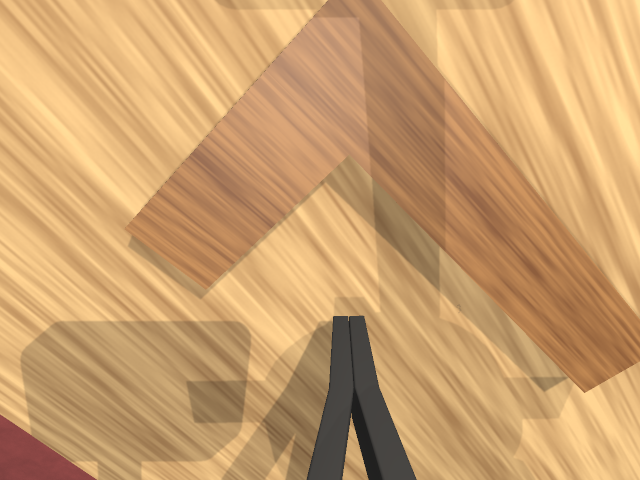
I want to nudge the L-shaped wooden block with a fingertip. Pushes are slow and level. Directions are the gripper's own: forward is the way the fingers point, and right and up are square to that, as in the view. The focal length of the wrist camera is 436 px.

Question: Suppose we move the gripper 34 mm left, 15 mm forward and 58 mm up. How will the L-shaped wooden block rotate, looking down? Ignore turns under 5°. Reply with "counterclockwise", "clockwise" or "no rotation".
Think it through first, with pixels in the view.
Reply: The push goes from (347, 333) to (224, 157).
In the view, it goes mostly up.
The center of mass is at (420, 211).
The push's line passes left of the center of mass.
Pushing up, left of the center of mass, turns it clockwise.
Answer: clockwise
